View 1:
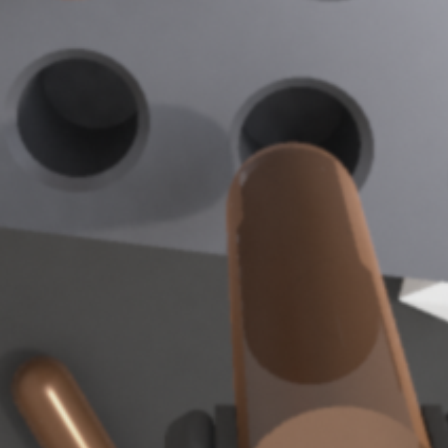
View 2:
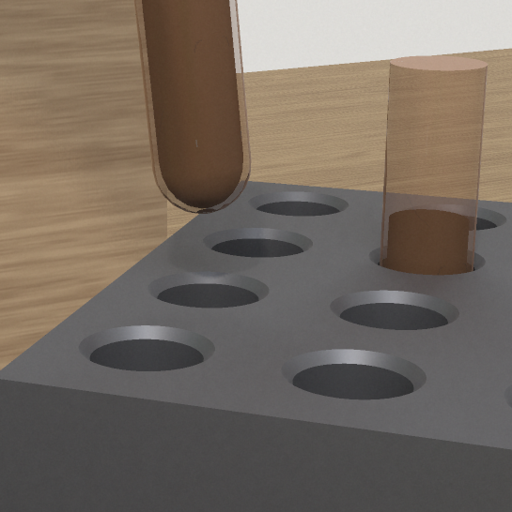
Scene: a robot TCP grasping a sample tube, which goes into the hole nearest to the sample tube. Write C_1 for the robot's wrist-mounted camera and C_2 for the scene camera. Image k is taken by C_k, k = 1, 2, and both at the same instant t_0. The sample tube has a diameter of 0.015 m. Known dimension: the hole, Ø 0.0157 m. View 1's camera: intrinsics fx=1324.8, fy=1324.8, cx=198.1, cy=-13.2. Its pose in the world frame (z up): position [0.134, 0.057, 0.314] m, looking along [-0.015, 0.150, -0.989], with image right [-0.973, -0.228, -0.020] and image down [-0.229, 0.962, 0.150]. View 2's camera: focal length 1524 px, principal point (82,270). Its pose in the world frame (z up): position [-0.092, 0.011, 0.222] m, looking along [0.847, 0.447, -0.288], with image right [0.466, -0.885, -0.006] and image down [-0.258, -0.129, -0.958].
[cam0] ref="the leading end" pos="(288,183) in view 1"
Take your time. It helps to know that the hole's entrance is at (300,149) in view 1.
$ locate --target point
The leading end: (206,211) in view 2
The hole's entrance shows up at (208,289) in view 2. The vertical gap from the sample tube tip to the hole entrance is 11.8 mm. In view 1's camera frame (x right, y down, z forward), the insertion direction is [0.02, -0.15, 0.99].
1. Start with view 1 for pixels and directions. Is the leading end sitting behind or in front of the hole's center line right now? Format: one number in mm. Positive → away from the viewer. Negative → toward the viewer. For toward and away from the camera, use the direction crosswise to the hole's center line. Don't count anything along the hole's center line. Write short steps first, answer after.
View 1: leading end at (288,183), hole at (300,149)
View 2: leading end at (206,211), hole at (208,289)
Let g be the gap along the axis, d the offset away from view 1's camera, and s the offset to the right in view 1
s ≈ -2.2 mm
In view 1 it looks 3.6 mm out along the axis: 0.27 g + 0.96 d + 0.02 s = 3.6
In view 2 it looks 11.9 mm out along the axis: 0.95 g - 0.3 s = 11.9
Solving: g = 11.8 mm, d = 0.5 mm
Answer: +0.5
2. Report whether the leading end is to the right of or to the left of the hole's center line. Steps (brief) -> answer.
Leading end at (288,183), hole at (300,149)
Gap along the axis ≈ 11.8 mm
Pushed straight in, it lands at (283,155)
Its miss has a component of 17.2 px to the left
Scale that way ≈ 7.93 px/mm
Offset = 17.2 / 7.93 = 2.2 mm
Answer: left
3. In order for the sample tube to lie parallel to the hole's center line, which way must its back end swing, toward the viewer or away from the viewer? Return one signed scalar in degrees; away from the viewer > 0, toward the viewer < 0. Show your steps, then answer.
If it were straight, the sample tube would be seen about 17° from end-on
It's seen about 24° from end-on
Its back end leans 24 - 17 = 7° away from the viewer, so its leading end points toward the viewer
Answer: -7
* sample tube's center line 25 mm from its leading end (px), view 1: (304,284)
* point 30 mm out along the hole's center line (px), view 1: (316,227)
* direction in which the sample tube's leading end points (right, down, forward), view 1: [0.00, -0.26, 0.97]
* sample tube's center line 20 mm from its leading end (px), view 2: (193,82)
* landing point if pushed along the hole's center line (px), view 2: (204,284)
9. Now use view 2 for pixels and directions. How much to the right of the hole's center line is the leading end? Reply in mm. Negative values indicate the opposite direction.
-0.5
